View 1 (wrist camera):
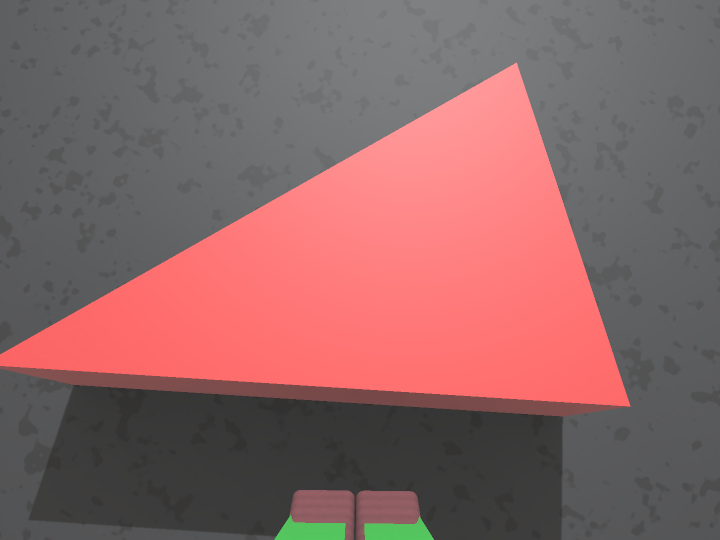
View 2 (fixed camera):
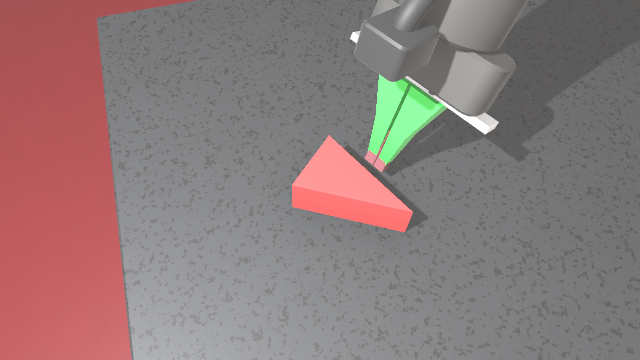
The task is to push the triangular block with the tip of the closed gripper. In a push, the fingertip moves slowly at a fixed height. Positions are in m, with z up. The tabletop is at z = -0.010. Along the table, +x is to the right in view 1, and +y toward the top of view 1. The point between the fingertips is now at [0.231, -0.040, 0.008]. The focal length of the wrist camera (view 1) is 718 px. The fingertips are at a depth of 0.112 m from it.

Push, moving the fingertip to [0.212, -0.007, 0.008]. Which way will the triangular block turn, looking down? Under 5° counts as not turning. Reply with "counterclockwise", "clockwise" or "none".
clockwise
